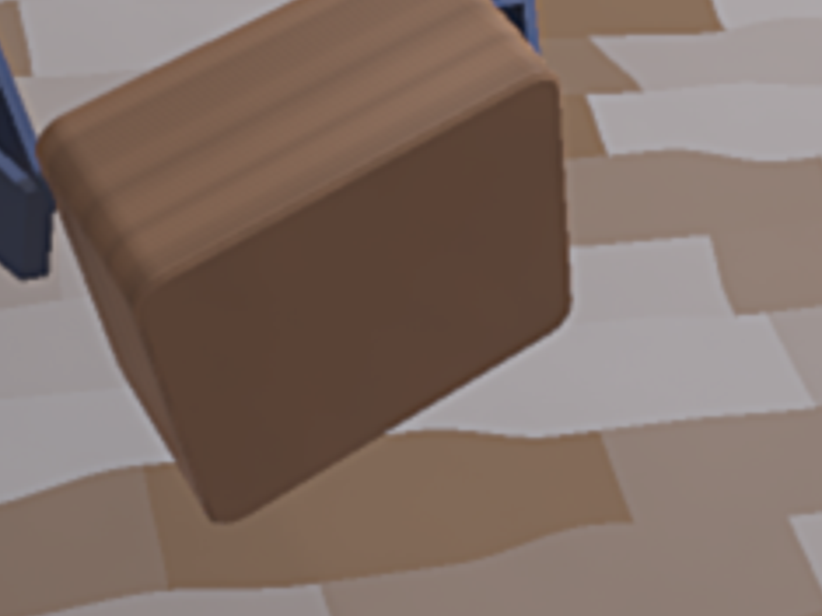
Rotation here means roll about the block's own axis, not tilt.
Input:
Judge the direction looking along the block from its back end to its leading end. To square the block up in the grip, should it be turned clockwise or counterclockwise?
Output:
counterclockwise

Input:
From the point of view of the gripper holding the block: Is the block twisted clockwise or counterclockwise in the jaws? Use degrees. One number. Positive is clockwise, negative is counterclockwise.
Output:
18

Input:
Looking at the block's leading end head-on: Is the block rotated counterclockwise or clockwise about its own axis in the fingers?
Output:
counterclockwise
